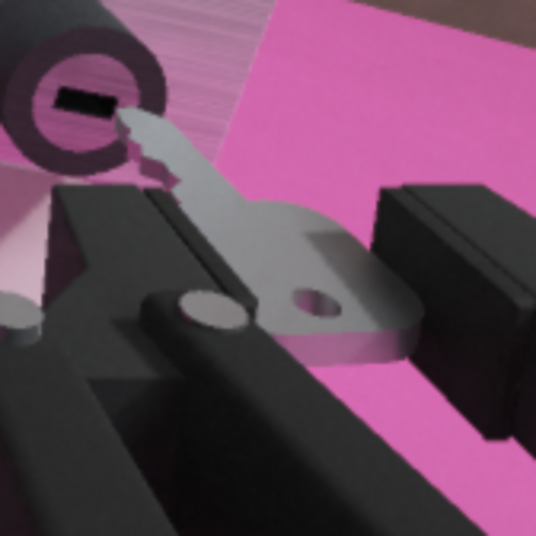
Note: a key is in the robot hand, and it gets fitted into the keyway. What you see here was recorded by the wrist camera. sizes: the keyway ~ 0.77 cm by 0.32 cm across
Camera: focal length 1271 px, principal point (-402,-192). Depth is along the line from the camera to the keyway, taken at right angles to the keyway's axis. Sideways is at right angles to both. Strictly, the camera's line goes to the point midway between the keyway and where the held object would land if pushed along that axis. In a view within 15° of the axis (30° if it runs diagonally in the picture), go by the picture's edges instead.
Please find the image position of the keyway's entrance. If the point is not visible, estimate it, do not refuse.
(85,102)
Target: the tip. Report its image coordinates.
(124,116)
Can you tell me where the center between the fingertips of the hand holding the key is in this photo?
(261,247)
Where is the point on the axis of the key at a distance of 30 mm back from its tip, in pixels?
(277,281)
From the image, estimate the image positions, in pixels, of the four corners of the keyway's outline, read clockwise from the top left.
(59,84), (119,97), (111,120), (51,108)
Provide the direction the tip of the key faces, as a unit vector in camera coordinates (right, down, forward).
[-0.07, -0.27, 0.96]
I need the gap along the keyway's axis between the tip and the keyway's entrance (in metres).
0.0086 m
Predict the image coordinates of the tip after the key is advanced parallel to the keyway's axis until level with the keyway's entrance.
(94,83)
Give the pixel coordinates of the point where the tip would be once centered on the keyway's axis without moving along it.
(114,137)
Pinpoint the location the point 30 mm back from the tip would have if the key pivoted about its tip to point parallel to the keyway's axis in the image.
(261,271)
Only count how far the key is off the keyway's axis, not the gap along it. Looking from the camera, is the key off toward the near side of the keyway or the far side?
Near side
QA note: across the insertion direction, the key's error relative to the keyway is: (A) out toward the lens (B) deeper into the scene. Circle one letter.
A
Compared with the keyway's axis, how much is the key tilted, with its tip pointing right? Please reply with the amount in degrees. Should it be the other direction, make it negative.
-1
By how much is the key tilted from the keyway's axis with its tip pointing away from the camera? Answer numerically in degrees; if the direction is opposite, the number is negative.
-4
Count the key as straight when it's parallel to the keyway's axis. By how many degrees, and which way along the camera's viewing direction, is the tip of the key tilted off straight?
4° toward the camera
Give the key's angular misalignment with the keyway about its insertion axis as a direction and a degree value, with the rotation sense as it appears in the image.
anticlockwise 13 deg
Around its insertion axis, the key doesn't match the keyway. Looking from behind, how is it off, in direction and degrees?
Counter-clockwise by 13°
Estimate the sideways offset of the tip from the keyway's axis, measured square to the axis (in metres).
0.0027 m
